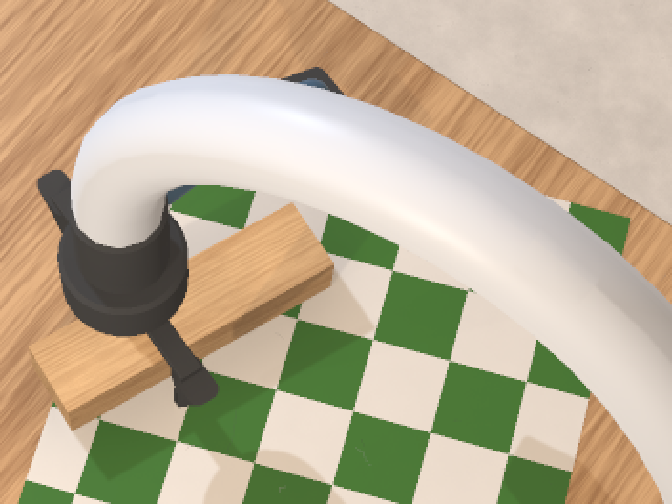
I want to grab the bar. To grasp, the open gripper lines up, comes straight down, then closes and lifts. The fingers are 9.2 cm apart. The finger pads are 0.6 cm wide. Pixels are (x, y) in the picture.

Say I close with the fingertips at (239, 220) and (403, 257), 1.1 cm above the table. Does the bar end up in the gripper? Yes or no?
No
